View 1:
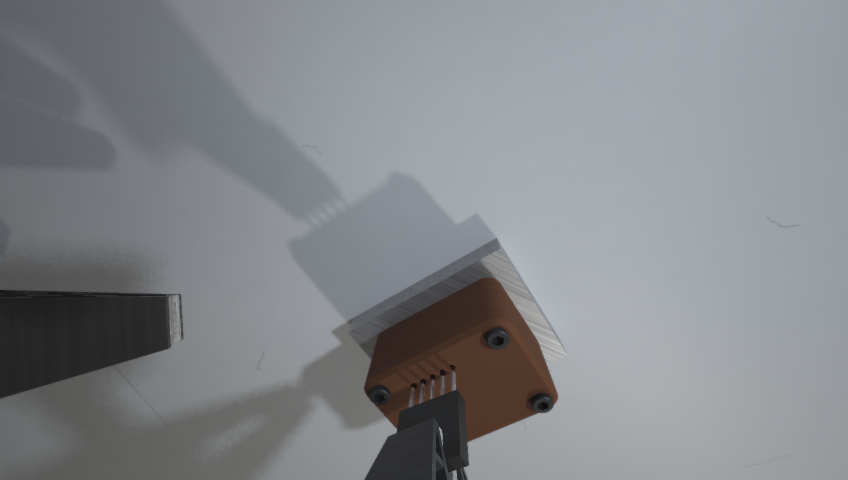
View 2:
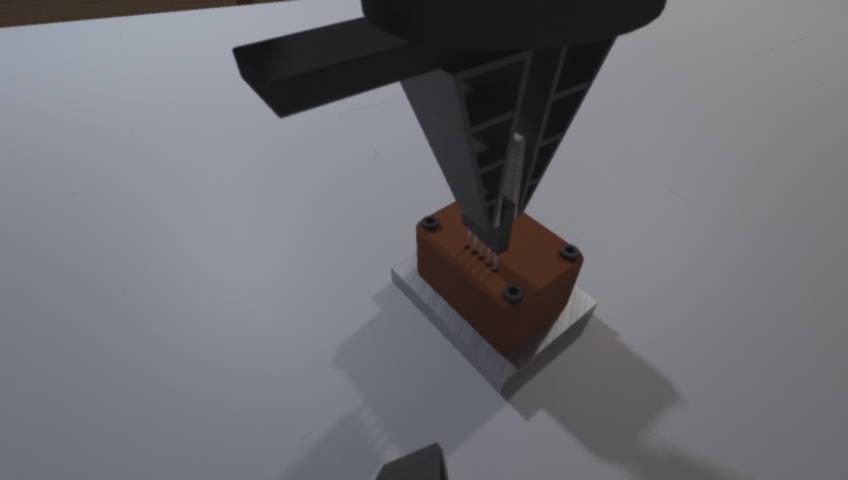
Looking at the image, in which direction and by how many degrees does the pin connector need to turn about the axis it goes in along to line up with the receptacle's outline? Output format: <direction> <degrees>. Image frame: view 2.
counterclockwise 4
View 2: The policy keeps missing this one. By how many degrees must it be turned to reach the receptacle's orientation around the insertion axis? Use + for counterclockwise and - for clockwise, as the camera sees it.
4°
